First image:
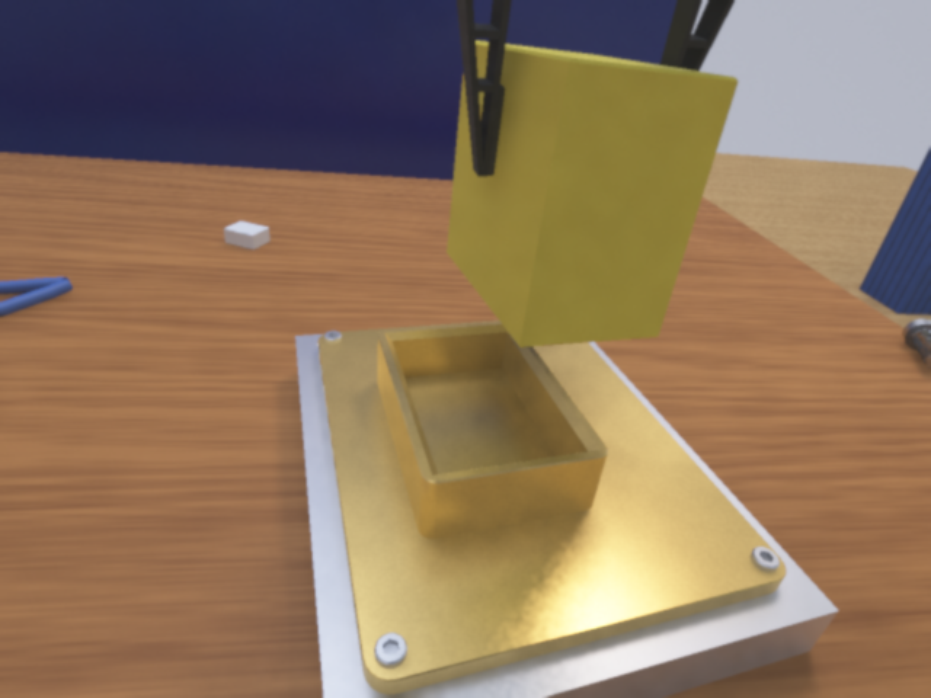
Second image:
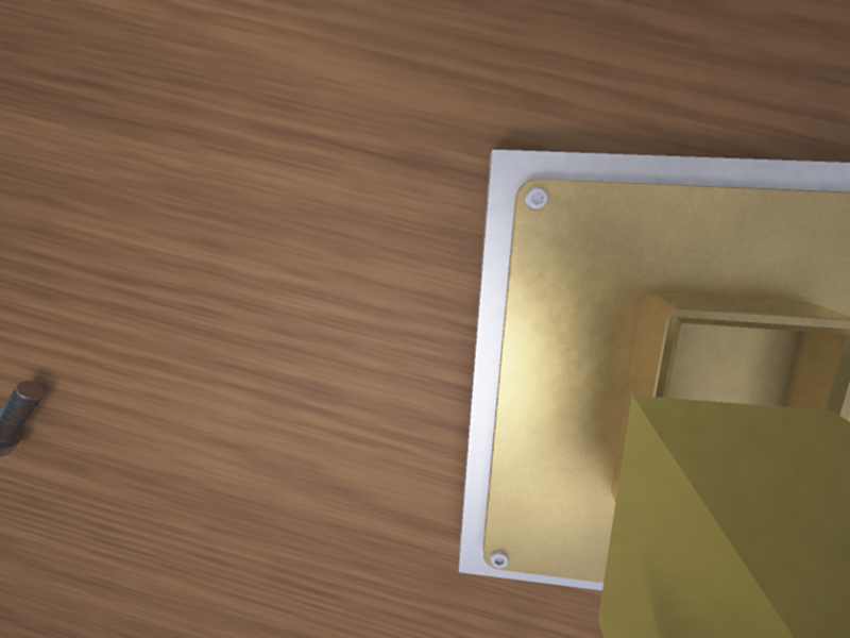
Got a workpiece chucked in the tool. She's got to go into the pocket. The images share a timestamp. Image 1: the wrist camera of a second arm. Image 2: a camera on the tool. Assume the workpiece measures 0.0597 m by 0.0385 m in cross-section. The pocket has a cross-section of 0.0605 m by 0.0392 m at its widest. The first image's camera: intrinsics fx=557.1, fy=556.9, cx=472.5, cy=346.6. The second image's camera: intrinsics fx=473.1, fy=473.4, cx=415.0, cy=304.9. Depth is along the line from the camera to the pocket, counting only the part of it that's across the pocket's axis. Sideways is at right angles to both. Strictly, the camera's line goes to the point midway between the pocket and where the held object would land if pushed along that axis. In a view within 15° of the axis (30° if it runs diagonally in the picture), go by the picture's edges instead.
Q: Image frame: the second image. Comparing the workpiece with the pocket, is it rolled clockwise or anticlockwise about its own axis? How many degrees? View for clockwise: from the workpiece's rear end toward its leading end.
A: Anticlockwise, 1.3°
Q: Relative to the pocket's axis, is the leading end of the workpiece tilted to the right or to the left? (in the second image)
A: Right
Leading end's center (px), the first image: (540, 291)
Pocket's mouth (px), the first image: (479, 384)
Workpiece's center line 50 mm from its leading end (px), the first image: (575, 102)
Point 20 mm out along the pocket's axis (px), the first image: (487, 322)
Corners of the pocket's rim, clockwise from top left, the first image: (392, 335), (507, 326), (590, 445), (438, 468)
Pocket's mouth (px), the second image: (741, 440)
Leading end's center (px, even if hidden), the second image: (702, 522)
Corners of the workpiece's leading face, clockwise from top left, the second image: (633, 396), (826, 411), (765, 636), (600, 613)
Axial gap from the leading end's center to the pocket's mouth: 23.7 mm
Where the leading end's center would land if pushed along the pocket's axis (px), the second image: (661, 463)
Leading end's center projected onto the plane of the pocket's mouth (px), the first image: (528, 361)
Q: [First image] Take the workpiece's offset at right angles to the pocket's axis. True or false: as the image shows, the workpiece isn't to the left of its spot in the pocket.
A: True
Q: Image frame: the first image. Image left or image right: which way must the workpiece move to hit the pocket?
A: Image left
